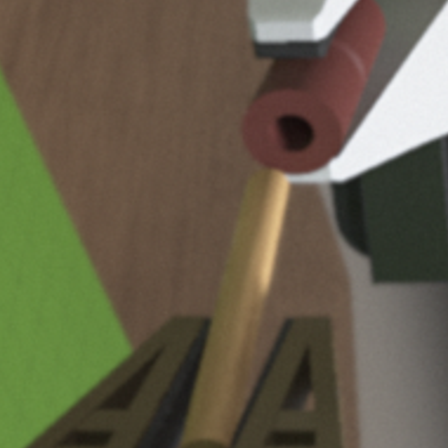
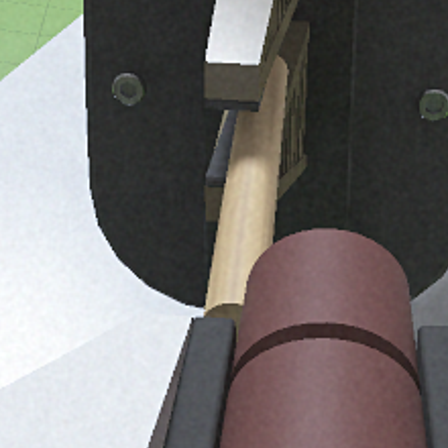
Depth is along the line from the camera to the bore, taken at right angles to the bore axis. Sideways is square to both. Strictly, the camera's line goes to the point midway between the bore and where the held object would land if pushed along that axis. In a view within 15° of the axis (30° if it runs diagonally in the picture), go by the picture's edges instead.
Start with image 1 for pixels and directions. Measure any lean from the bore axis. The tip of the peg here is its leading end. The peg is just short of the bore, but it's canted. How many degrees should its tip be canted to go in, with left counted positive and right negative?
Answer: -7°
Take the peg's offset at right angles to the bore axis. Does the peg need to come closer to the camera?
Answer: Yes.
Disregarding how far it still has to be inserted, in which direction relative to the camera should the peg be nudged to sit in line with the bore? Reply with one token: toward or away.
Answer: toward
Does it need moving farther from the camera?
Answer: No.
